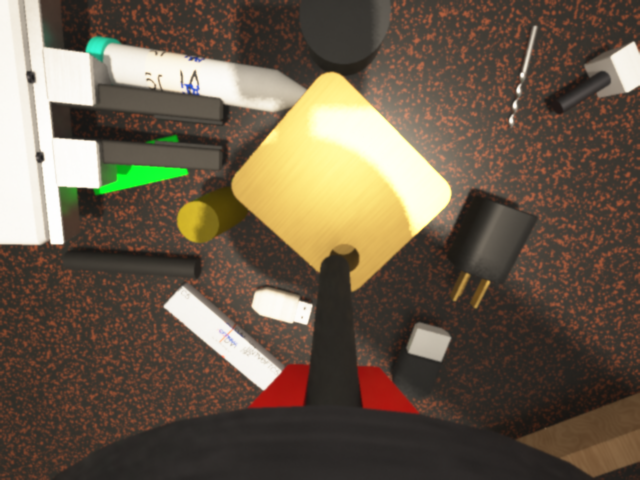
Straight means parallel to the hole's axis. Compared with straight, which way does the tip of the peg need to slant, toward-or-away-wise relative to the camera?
Away from the camera

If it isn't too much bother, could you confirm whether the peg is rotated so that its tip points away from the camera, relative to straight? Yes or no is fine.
No

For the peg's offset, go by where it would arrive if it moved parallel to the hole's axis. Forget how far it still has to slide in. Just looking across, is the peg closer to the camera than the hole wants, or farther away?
farther away

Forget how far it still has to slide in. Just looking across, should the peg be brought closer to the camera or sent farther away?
closer

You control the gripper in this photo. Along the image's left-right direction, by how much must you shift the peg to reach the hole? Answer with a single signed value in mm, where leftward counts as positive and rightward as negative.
-4.2 mm

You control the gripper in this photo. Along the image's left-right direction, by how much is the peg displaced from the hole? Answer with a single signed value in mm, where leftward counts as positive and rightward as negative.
+4.2 mm
